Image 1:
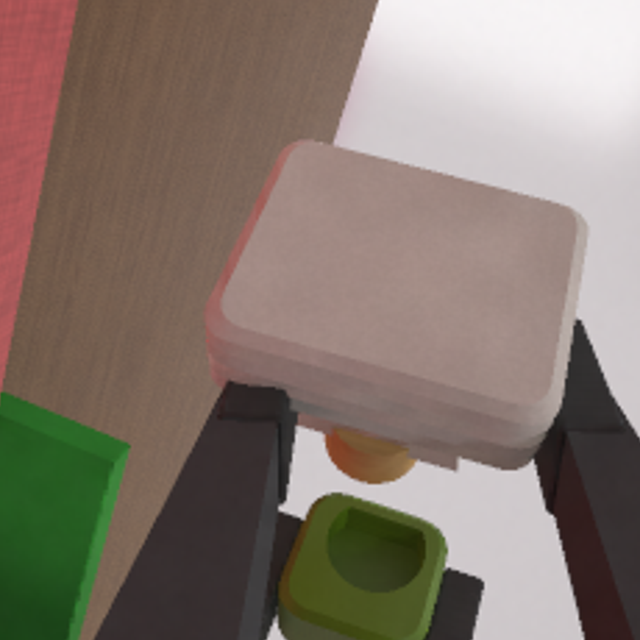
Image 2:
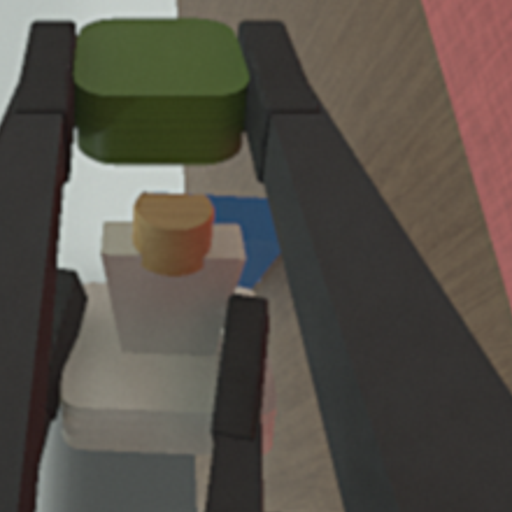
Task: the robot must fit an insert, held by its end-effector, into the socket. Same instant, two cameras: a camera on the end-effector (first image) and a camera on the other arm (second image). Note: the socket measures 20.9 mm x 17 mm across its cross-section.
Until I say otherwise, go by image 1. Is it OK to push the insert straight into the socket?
No. Swing the insert's tail end 5.4° away from the camera, pivoting on its tip. Roll it 2.4° clockwise, as seen from its tail end. Move the insert 5.2 mm right and 5.4 mm toward the camera. Then guide it straight in.
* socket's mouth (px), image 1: x=376, y=544
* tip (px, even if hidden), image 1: x=372, y=441
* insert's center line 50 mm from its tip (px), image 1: x=406, y=276
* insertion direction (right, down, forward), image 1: [-0.10, 0.67, 0.74]
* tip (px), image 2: x=173, y=205
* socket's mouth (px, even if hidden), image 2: x=151, y=111
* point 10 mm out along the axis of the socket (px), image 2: x=150, y=151
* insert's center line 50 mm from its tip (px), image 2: x=165, y=374
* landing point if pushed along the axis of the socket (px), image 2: x=178, y=98
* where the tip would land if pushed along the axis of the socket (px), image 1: x=357, y=516
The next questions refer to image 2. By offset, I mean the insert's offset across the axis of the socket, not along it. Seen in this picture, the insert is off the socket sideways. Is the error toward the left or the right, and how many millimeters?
Toward the right, 5.3 mm
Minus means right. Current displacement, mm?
-5.3 mm
